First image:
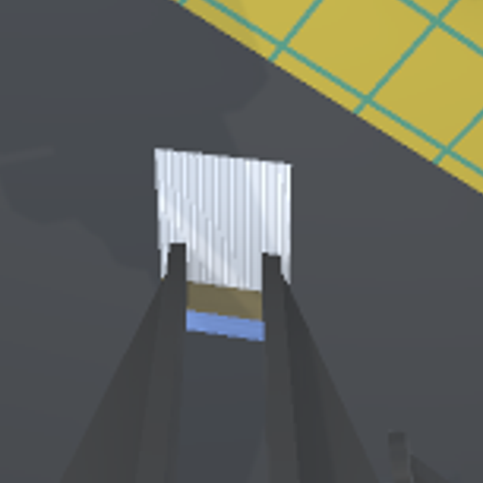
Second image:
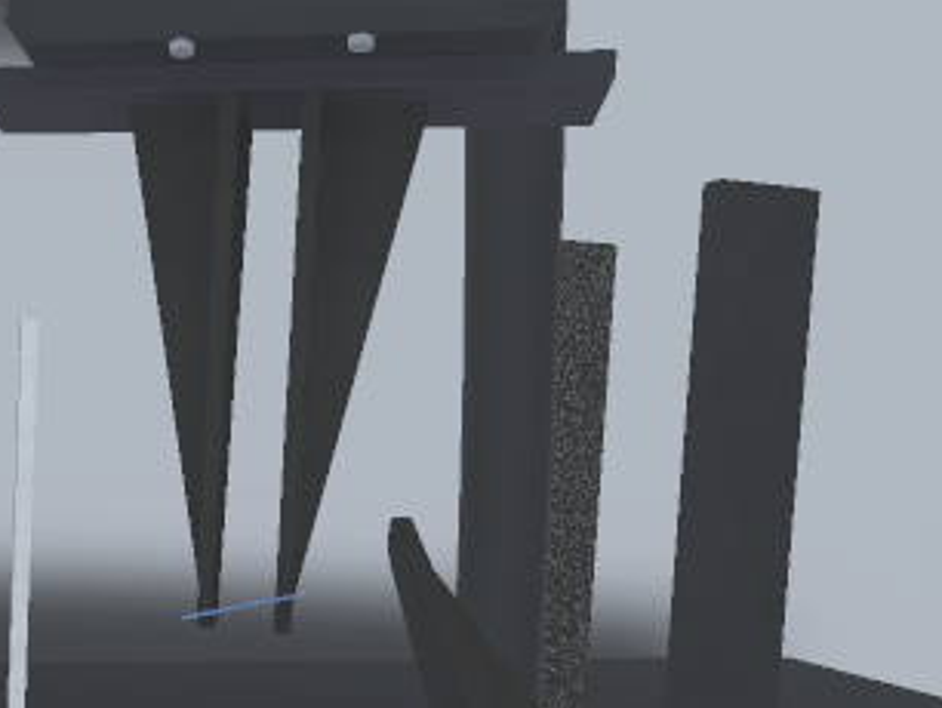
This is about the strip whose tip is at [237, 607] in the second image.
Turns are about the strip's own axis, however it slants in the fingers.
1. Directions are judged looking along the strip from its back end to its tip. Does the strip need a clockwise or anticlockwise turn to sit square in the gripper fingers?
Anticlockwise
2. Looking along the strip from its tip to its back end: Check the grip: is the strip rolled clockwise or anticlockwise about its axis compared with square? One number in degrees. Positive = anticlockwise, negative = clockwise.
15
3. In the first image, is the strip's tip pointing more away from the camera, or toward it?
Away
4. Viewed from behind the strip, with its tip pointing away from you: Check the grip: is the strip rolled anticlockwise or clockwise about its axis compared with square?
Clockwise
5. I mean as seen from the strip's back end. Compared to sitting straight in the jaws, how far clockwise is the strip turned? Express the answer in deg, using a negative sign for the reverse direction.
15
